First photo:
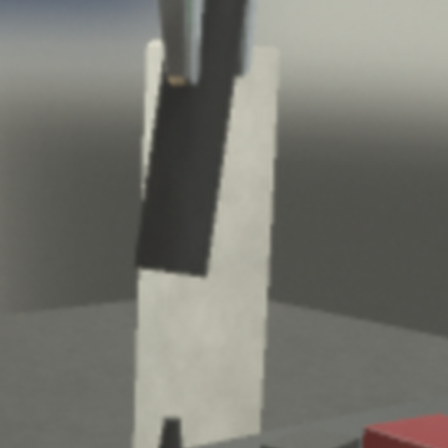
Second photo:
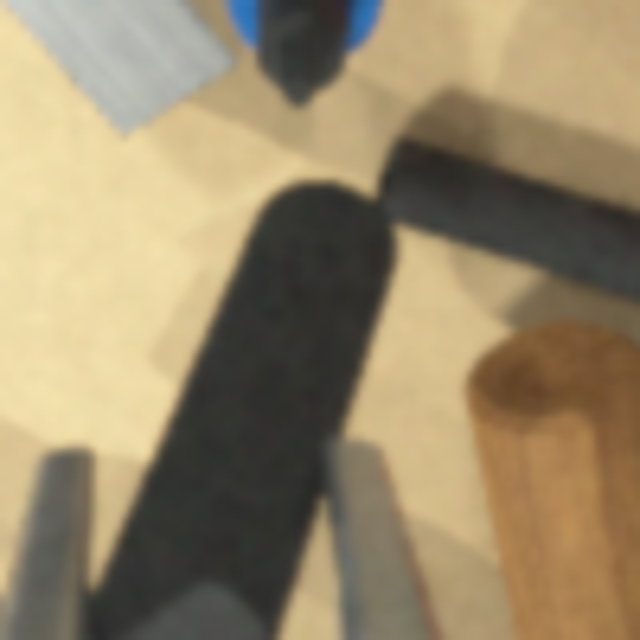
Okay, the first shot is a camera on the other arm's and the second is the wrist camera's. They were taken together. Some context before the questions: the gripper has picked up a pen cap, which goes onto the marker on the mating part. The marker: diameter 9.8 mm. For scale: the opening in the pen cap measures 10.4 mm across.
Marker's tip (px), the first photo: [171, 418]
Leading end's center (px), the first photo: [170, 273]
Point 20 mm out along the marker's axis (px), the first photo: [176, 305]
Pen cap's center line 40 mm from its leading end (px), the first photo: [202, 42]
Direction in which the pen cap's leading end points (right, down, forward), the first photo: [-0.14, 0.97, 0.17]
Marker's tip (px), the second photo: [298, 94]
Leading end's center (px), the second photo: [325, 243]
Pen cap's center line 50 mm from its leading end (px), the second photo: [183, 623]
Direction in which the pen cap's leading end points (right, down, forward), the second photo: [0.24, -0.51, 0.83]
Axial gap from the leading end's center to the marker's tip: 26.1 mm
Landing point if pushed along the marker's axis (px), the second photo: [331, 93]
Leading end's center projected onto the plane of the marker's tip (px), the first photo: [164, 421]
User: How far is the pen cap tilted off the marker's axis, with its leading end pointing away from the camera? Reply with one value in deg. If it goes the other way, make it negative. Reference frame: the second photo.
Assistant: +1
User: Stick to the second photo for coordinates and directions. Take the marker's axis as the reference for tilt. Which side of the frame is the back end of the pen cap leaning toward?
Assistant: Left
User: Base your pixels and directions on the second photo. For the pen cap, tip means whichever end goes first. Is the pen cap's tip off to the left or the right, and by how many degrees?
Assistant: The right, 10°
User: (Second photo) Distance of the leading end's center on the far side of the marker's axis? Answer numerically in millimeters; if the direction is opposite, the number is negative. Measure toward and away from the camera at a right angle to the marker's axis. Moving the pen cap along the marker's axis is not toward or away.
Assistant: -0.3
